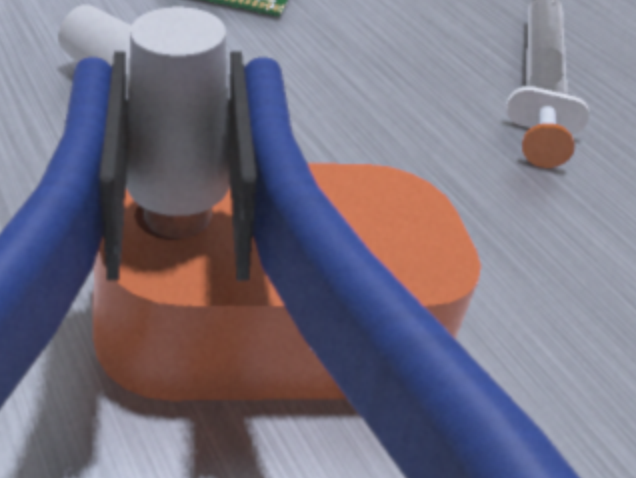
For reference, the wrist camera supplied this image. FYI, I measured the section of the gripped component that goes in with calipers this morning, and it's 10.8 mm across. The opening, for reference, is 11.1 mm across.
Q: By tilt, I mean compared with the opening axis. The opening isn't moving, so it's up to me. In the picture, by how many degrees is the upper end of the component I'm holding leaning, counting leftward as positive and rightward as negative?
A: 5°
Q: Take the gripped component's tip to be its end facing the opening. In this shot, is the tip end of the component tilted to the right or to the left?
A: It's tilted to the right.
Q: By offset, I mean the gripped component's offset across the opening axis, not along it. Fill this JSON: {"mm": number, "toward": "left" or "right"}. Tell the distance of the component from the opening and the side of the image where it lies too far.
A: {"mm": 1.5, "toward": "right"}
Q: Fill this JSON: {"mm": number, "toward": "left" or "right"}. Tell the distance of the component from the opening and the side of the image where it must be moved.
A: {"mm": 1.5, "toward": "left"}
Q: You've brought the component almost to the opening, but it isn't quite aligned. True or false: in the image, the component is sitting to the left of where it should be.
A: False
